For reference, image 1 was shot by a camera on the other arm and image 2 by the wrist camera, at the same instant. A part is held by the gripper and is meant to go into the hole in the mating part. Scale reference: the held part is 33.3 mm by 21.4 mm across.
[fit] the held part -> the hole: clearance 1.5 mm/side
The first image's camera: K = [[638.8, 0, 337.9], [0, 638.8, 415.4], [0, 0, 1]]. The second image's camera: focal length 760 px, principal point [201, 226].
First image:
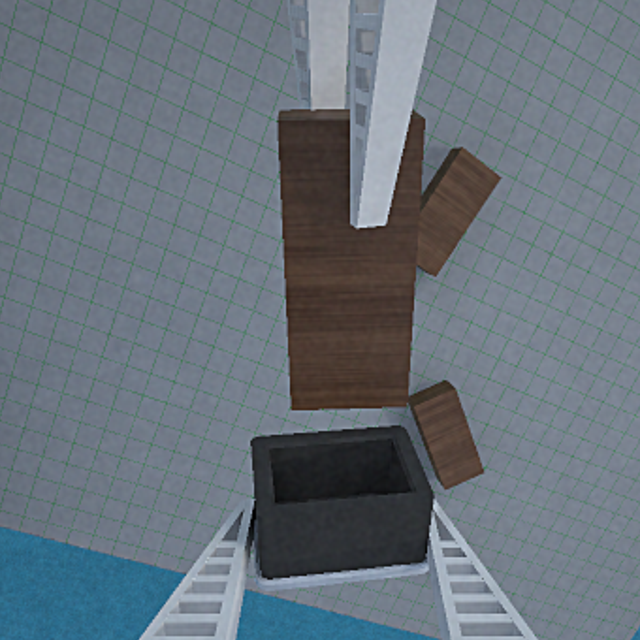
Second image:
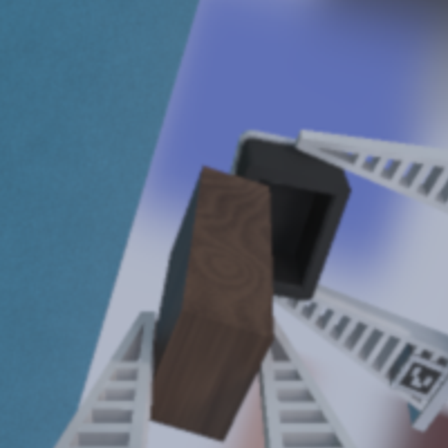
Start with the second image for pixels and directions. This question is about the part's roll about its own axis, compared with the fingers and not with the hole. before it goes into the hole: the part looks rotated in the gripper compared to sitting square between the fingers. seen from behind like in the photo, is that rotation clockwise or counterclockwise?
clockwise
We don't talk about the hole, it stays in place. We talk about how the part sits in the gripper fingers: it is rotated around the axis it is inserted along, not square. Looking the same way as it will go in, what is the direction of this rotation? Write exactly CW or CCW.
CW
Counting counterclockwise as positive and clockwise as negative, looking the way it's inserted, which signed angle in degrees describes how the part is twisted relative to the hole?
-6.0°
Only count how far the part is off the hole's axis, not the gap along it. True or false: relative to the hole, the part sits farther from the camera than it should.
False
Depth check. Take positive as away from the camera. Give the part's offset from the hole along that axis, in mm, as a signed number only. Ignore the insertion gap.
-13.8
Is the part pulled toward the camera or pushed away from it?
pulled
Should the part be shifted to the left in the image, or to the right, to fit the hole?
It should be shifted to the right.
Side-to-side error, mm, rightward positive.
-19.8 mm
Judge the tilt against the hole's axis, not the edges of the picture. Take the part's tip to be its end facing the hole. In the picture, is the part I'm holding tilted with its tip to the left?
No
